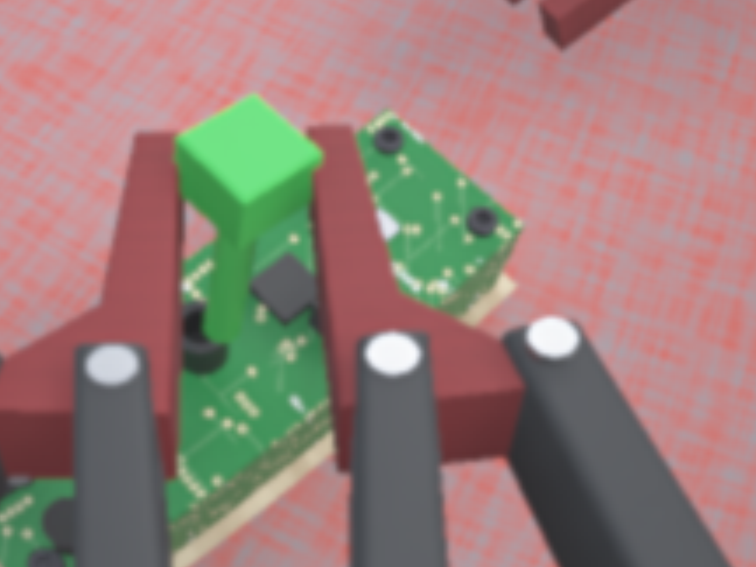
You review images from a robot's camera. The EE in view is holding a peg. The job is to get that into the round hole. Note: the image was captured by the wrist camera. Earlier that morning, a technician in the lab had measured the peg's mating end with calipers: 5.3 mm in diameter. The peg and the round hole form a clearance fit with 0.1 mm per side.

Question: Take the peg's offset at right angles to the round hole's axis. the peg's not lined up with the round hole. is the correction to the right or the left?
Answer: to the left
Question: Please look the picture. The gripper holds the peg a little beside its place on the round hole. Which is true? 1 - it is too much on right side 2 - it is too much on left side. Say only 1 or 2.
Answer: 1
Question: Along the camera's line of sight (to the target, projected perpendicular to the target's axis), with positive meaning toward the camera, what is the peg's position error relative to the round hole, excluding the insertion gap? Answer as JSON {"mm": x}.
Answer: {"mm": 3}
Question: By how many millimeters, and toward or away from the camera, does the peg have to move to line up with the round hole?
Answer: 3 mm away from the camera.
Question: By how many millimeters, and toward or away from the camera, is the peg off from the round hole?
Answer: 3 mm toward the camera.
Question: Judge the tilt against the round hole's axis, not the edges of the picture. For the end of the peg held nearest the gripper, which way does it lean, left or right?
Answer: right
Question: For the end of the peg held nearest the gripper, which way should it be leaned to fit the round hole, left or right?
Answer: left
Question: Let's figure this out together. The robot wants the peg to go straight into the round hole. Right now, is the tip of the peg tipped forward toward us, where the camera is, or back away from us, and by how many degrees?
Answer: Forward toward us, 8 degrees.
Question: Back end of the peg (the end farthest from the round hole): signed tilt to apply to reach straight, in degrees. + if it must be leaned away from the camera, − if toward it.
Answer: -8°
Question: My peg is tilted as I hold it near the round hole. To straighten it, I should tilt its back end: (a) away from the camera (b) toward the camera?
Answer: b
